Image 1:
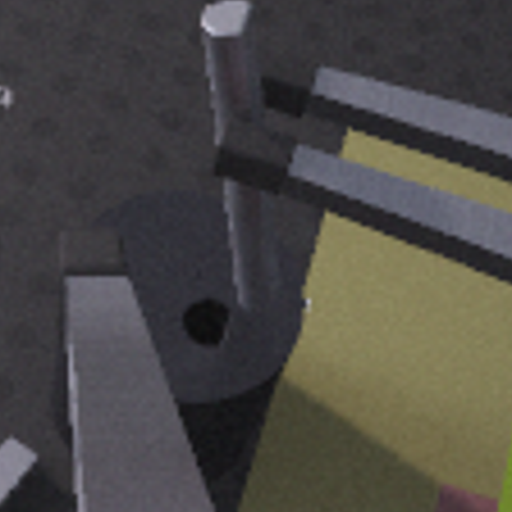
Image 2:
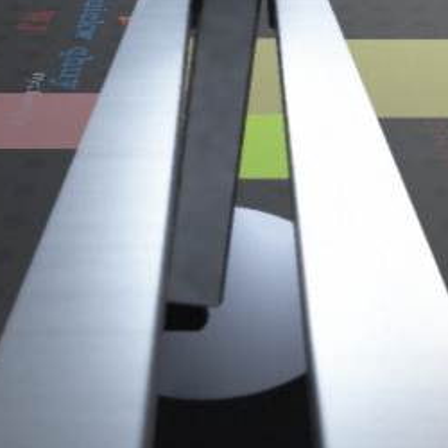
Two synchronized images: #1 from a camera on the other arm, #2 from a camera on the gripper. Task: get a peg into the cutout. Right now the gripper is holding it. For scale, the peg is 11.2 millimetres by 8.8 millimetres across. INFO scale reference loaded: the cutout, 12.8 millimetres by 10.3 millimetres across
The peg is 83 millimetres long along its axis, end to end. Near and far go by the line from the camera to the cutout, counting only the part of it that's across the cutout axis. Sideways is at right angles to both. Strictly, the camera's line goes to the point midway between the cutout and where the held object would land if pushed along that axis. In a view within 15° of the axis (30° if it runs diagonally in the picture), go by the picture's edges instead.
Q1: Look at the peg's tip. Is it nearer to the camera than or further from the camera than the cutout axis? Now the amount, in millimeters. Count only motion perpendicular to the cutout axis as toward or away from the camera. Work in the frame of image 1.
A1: further, 4.5 mm

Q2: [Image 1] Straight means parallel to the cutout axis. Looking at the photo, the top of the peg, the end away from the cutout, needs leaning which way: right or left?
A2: right

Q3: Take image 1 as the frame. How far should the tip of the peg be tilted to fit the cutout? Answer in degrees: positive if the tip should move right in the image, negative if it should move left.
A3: -17°

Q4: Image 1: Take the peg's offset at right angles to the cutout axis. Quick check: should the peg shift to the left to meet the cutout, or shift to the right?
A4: It should shift to the left.

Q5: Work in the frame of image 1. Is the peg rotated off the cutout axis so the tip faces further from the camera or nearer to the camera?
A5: nearer

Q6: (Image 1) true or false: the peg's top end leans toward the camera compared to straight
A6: false

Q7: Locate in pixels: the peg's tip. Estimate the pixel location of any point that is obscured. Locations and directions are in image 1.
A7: (262, 297)

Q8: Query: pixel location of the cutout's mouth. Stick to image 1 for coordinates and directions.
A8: (210, 322)

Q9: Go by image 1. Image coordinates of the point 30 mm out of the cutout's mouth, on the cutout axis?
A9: (232, 259)

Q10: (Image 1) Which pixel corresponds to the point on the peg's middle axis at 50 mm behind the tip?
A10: (245, 141)

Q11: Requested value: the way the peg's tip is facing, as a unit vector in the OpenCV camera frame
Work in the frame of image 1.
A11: [0.20, 0.65, 0.73]

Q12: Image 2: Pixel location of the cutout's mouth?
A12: (173, 315)

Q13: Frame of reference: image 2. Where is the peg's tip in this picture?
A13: (192, 299)

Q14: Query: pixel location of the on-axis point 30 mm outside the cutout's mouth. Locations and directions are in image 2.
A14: (170, 182)

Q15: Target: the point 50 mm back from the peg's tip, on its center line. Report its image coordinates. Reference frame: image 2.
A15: (226, 25)

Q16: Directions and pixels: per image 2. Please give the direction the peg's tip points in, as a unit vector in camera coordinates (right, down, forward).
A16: [-0.12, 0.99, 0.08]

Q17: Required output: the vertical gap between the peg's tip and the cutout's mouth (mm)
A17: 11.6 mm

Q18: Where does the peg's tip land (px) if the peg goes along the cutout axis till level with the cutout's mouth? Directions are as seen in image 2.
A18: (193, 350)

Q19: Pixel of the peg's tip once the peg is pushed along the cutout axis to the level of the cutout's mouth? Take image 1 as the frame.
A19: (253, 320)
